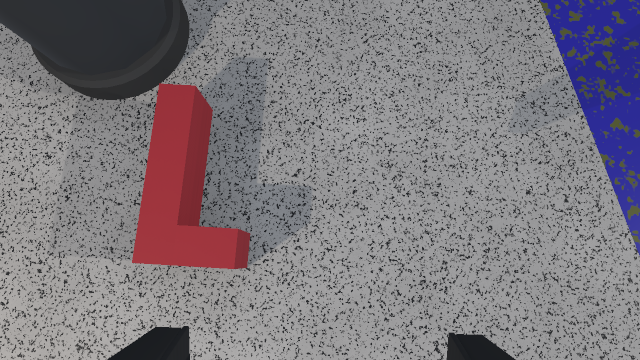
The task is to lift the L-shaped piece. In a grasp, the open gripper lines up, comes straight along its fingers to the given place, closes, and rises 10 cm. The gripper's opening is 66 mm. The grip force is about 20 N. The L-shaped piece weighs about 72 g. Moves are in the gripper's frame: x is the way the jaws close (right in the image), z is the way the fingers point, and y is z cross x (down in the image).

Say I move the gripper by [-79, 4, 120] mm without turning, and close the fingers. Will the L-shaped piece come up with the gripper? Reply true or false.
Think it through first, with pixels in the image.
Open fingertips: [121, 230] and [238, 232]
Their height above the table: 3 mm
Way in: a finger hits the L-shaped piece at [223, 264].
Answer: false

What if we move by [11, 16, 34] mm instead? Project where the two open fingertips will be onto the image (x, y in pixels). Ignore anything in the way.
[256, 336] and [445, 340]

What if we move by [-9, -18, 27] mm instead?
[189, 245] and [396, 250]
